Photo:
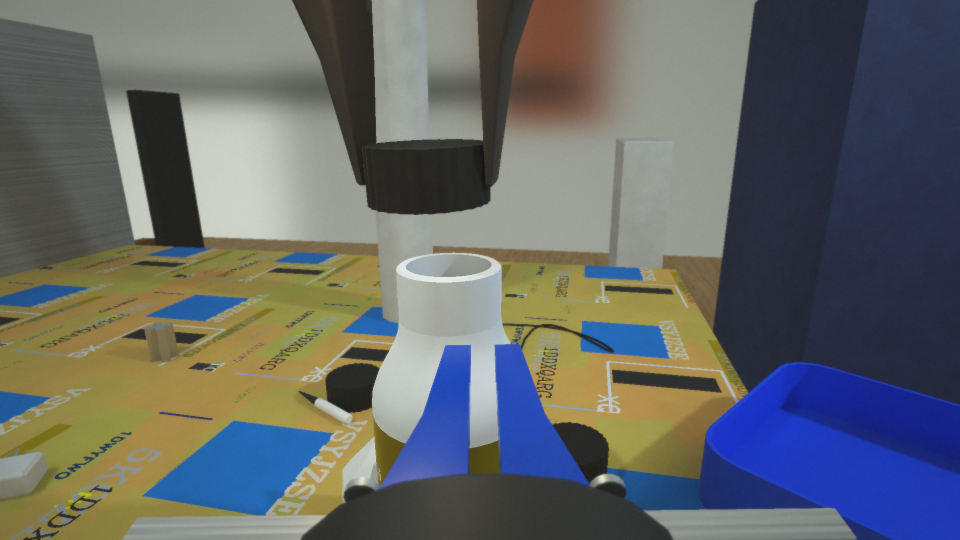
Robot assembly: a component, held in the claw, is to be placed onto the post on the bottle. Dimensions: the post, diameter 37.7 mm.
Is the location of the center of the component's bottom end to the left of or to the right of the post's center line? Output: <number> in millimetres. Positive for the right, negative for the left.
-6.1
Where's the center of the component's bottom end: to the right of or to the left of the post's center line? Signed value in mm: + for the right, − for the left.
-6.1
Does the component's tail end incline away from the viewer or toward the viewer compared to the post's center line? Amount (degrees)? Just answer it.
3 deg toward
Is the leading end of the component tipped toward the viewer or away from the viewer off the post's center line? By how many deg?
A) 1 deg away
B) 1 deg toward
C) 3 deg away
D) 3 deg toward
C
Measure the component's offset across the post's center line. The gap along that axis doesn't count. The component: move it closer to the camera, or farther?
Closer
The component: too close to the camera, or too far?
Too far
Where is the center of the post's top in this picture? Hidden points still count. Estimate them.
[448, 264]
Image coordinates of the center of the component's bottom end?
[429, 201]
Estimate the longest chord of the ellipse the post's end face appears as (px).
101
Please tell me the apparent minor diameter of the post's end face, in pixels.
26
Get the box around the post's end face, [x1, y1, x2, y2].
[398, 252, 498, 279]
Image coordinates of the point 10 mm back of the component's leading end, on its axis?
[428, 172]
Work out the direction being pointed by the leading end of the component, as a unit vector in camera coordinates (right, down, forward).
[0.03, 0.95, 0.32]
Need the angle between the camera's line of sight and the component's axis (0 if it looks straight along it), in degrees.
79
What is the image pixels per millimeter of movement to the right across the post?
2.8
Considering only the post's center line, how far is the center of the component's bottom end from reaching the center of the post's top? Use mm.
22.6 mm
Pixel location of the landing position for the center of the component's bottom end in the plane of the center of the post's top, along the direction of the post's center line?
[432, 263]
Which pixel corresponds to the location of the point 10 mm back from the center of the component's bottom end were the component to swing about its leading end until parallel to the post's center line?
[428, 172]
